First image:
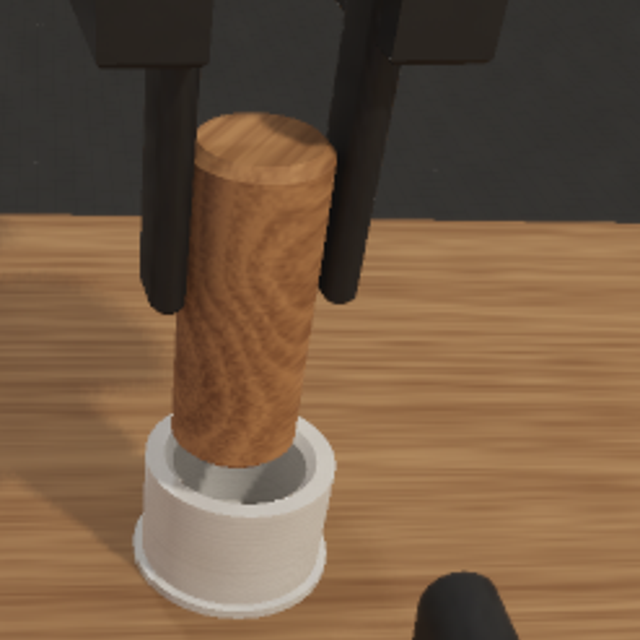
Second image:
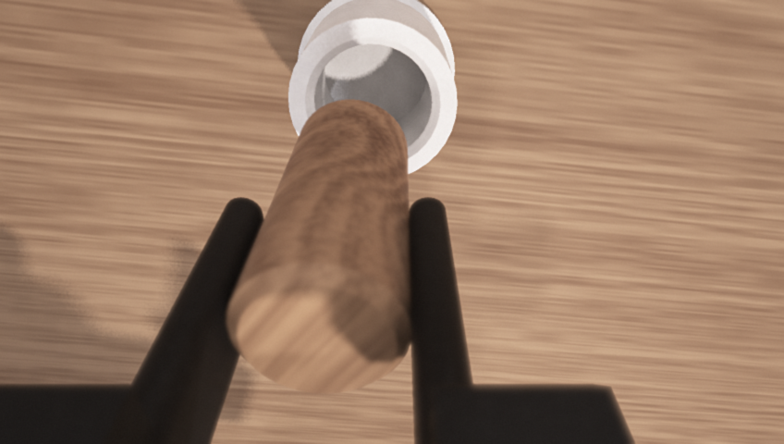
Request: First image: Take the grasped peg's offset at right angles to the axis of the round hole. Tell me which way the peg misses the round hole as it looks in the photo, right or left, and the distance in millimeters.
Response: Left, 2 millimeters
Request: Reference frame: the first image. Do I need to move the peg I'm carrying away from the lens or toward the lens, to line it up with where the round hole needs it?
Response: I need to move it away from the lens.
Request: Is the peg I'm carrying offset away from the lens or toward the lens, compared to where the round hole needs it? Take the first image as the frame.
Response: It's offset toward the lens.
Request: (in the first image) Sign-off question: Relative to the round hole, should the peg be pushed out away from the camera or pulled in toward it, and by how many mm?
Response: Out away from the camera, 7 mm
